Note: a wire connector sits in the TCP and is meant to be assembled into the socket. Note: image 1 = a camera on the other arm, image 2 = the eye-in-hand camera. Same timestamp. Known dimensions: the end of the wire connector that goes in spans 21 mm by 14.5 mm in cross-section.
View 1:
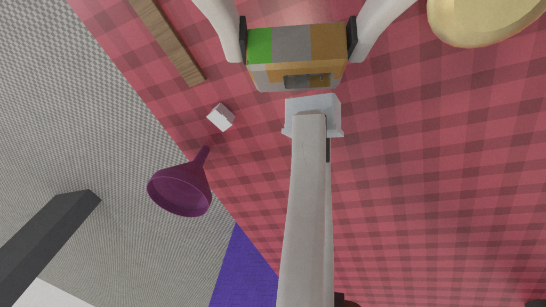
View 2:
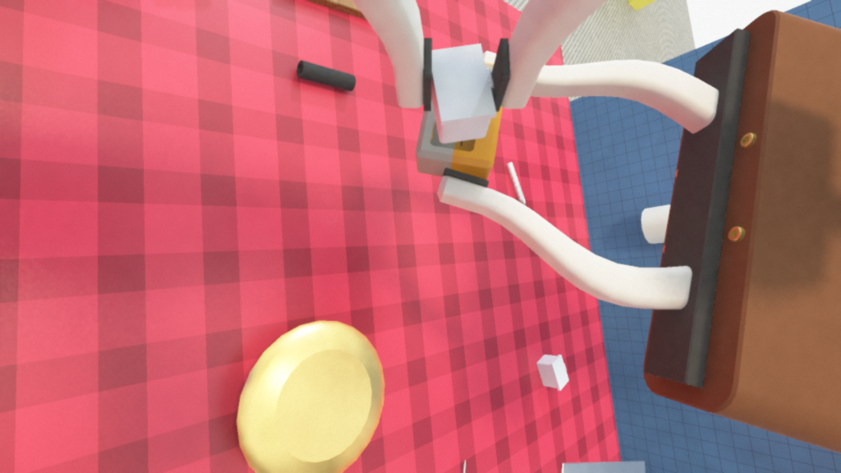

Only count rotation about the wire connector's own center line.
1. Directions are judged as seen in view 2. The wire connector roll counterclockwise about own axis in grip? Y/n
yes

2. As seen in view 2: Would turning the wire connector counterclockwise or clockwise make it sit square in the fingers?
clockwise
